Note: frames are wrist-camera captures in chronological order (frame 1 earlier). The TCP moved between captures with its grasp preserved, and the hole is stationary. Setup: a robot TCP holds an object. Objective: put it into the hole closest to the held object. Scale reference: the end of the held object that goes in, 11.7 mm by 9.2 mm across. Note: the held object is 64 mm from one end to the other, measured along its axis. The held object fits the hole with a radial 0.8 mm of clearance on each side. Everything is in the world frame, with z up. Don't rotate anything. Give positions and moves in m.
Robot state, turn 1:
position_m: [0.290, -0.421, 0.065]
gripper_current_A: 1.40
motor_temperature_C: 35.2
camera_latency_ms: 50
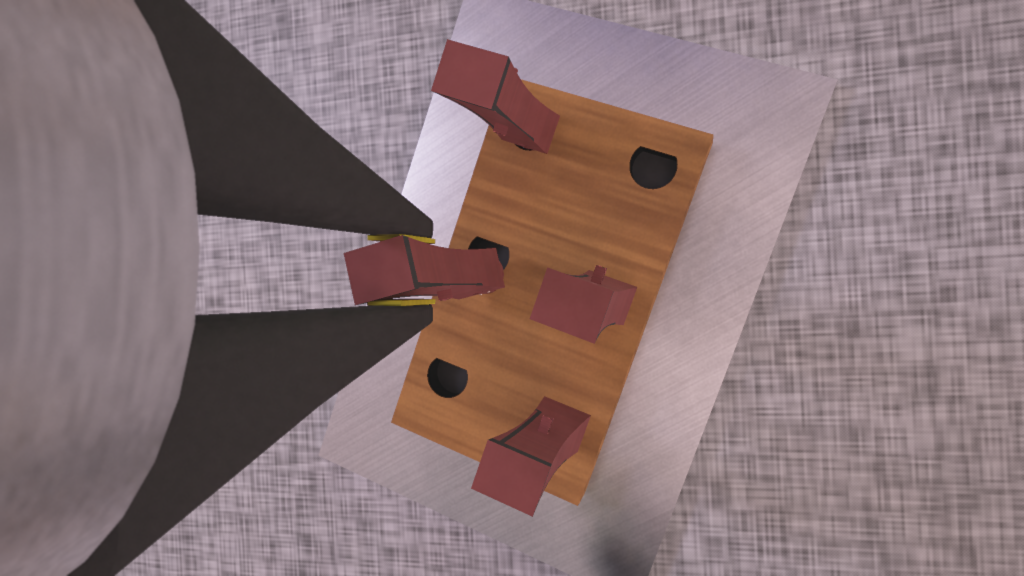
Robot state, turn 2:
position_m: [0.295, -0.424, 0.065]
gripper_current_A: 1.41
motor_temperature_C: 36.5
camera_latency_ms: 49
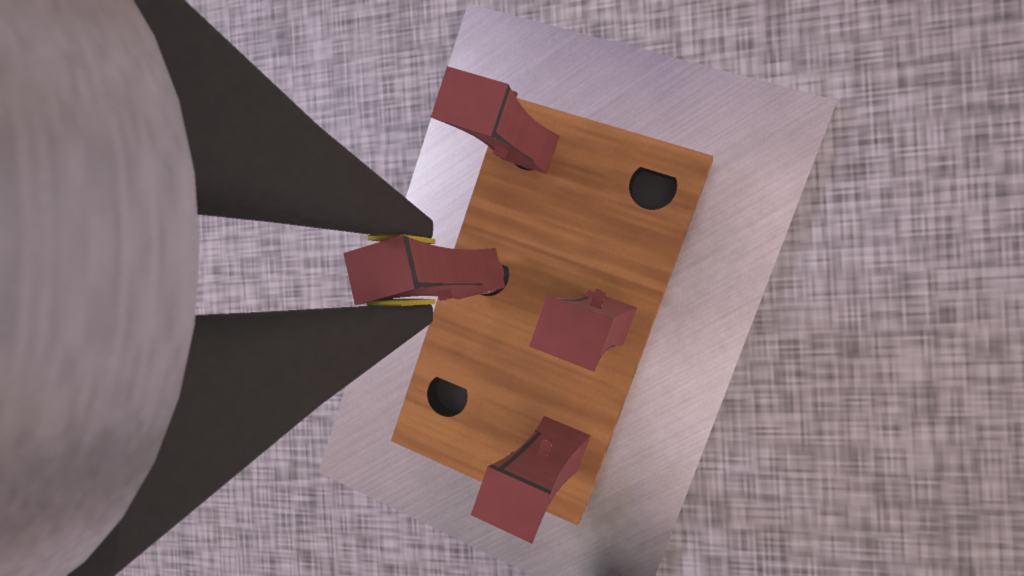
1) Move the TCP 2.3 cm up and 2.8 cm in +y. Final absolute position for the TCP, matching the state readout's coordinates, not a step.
[0.295, -0.396, 0.088]

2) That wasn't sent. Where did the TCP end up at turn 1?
[0.290, -0.421, 0.065]

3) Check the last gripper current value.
1.41 A
